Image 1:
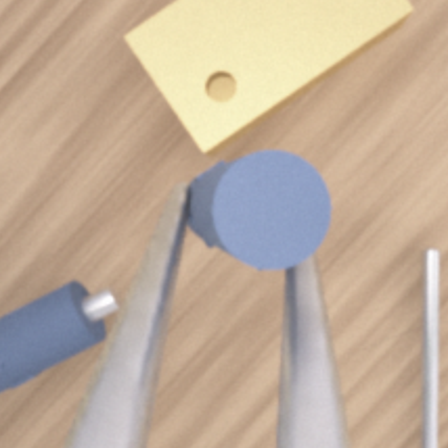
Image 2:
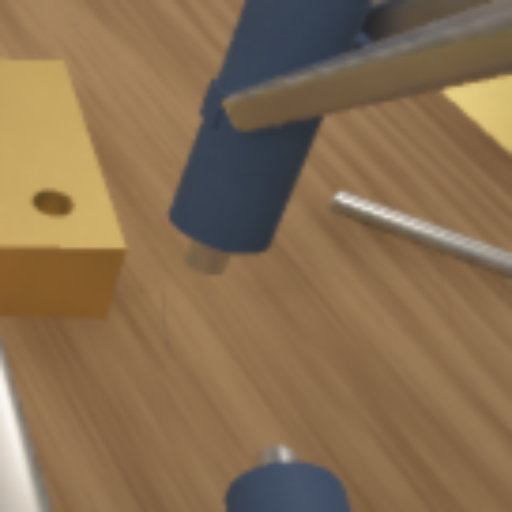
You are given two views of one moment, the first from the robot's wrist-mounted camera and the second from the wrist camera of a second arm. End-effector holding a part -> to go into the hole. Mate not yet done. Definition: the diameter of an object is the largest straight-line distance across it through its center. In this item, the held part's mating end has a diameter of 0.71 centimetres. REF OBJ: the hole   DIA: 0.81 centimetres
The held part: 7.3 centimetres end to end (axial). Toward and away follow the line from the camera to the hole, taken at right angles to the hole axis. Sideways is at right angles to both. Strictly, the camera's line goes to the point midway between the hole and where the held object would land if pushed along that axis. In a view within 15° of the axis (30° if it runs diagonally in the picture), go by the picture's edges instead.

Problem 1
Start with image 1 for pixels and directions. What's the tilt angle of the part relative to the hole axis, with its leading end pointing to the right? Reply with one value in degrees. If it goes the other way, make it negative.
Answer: -12
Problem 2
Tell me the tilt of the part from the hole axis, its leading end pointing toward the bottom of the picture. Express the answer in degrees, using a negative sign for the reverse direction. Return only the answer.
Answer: 0
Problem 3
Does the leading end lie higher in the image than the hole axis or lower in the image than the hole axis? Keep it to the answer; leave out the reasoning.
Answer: lower
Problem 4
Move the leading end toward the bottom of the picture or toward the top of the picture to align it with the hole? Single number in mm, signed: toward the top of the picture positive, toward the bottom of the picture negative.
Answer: +30.2
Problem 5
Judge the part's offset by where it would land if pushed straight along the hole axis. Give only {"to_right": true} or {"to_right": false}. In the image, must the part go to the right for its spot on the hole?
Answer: {"to_right": true}
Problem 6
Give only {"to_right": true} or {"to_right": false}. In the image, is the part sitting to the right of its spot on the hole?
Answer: {"to_right": false}
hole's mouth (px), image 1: (221, 86)
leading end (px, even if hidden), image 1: (215, 205)
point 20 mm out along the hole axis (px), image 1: (213, 71)
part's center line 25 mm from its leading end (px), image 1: (229, 206)
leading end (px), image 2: (204, 265)
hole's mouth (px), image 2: (53, 203)
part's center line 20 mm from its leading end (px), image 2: (241, 169)
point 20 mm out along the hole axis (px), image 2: (72, 118)
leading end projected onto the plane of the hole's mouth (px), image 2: (203, 268)
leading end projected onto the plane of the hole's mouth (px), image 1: (216, 205)
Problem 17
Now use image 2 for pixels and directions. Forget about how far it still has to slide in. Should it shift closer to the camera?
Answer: No
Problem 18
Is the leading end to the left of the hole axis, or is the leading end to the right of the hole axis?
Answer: right
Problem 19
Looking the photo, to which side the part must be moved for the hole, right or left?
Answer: Left
